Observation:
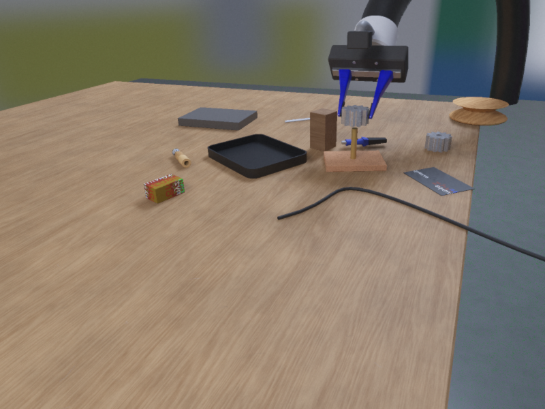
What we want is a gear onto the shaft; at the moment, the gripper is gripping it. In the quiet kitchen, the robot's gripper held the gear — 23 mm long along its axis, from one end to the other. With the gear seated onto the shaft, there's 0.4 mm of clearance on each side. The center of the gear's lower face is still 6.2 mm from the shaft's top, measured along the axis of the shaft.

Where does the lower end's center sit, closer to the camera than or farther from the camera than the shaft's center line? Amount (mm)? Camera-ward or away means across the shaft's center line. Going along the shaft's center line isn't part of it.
Can't tell exactly from this view: probably between 9 mm closer and 13 mm farther. I'd look again from closer, or from another side.
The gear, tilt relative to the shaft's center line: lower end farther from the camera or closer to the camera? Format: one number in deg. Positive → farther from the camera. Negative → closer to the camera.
0
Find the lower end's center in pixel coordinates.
(354,123)
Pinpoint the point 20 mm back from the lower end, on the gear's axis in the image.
(355,110)
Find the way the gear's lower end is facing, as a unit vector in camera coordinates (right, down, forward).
[0.04, 0.89, 0.45]
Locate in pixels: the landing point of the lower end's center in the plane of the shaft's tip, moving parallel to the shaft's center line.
(354,127)
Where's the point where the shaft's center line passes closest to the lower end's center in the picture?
(354,124)
